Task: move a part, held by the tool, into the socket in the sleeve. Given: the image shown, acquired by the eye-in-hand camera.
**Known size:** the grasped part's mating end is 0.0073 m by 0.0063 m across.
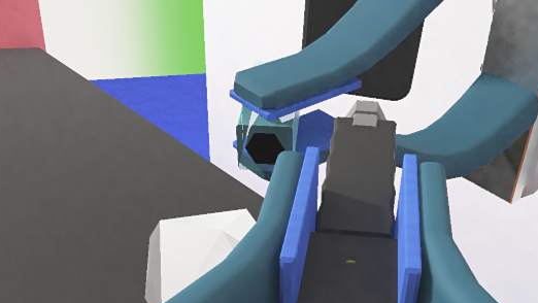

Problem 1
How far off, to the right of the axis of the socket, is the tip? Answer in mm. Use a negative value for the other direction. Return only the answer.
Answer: +18.4
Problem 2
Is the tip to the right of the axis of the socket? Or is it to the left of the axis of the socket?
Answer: Right
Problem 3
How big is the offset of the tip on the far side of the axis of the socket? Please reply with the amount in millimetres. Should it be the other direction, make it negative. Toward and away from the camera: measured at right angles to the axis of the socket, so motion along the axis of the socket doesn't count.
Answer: -13.4
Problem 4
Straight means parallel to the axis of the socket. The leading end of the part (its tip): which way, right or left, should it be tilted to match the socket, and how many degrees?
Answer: Left, 4°
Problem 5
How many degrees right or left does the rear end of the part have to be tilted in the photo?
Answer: 4° right.
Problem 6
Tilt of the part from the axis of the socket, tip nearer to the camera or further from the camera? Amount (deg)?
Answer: 3° further
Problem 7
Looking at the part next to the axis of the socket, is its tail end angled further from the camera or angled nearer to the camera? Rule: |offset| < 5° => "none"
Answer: none
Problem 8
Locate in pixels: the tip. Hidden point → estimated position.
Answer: (366,117)
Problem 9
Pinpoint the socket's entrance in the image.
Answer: (264,148)
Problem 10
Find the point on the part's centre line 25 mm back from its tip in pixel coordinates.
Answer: (358,187)
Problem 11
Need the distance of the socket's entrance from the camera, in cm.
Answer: 13.2 cm
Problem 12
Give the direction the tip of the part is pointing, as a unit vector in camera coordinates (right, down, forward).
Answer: [0.10, -0.63, 0.77]
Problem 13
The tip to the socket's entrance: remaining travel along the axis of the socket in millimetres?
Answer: 8.8 mm
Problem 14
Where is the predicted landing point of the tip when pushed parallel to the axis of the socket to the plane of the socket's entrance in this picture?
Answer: (365,94)
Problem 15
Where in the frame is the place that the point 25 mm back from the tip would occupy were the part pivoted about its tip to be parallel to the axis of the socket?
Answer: (368,196)
